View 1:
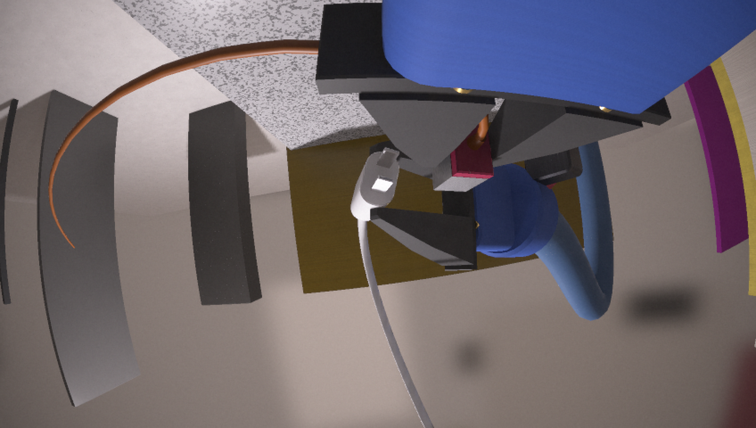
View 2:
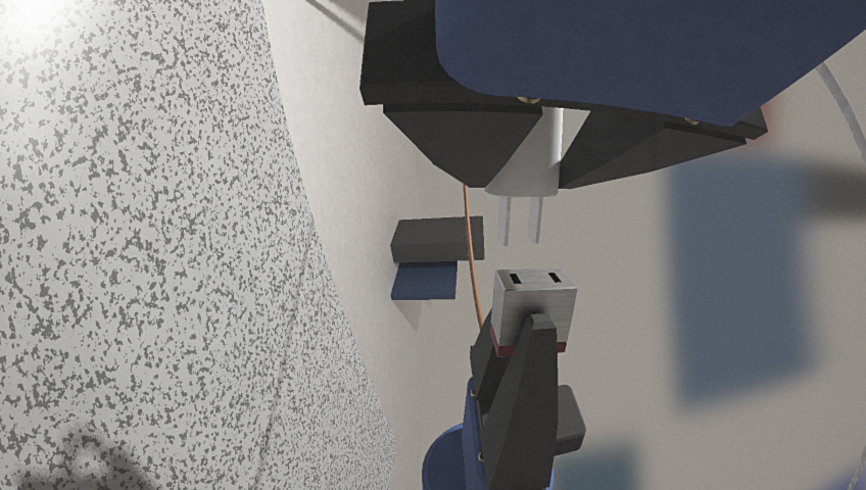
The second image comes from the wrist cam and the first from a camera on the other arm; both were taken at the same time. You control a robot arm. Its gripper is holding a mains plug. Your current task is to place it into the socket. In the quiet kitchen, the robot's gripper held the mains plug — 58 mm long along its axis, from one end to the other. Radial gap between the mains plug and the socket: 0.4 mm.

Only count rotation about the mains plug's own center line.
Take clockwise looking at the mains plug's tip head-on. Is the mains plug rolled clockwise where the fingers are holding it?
yes
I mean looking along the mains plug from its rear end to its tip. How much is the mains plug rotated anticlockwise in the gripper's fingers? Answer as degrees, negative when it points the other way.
13
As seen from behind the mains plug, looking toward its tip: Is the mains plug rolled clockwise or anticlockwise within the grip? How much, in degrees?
13° anticlockwise
